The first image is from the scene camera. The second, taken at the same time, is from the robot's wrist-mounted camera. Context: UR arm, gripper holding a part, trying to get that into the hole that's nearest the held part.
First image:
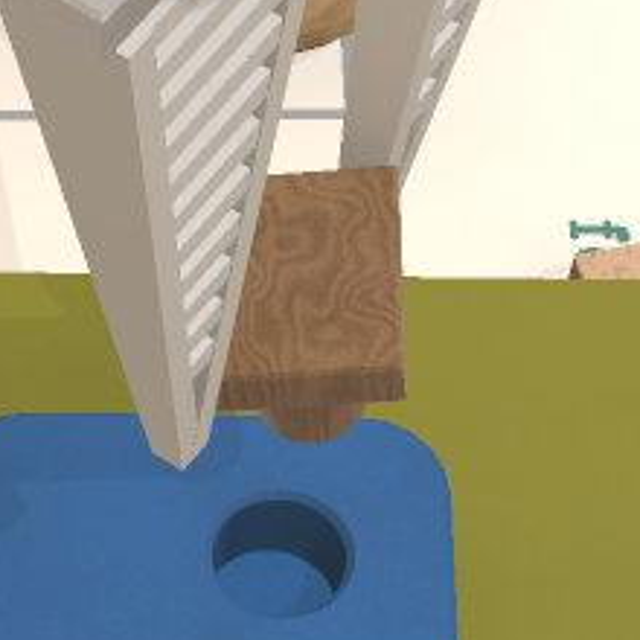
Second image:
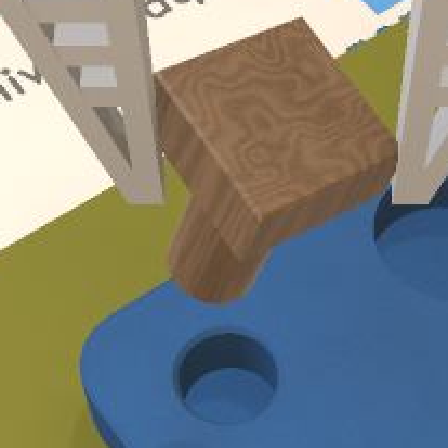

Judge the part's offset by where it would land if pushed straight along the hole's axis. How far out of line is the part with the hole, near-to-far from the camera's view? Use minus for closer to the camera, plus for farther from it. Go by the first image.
+2 mm
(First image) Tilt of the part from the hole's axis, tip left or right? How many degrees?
right, 7°
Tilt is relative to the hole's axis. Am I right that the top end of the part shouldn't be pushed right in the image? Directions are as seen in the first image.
No
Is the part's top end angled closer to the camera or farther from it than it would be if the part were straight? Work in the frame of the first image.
It's angled closer to the camera.
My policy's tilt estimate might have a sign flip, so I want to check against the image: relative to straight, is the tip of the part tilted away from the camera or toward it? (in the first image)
The tip is tilted away from the camera.
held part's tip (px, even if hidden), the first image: (313, 395)
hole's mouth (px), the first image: (280, 553)
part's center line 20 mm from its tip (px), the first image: (301, 334)
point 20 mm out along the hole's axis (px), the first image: (295, 469)
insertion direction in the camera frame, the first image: [0.04, 0.42, 0.91]
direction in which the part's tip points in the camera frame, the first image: [0.21, 0.20, 0.96]
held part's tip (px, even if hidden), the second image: (208, 270)
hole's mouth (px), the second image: (228, 374)
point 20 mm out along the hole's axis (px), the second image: (223, 315)
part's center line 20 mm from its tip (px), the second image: (244, 194)
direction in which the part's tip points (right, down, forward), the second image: [-0.28, 0.43, 0.86]
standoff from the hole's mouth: 34 mm
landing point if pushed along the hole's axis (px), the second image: (218, 376)
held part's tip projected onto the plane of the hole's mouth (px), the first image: (285, 542)
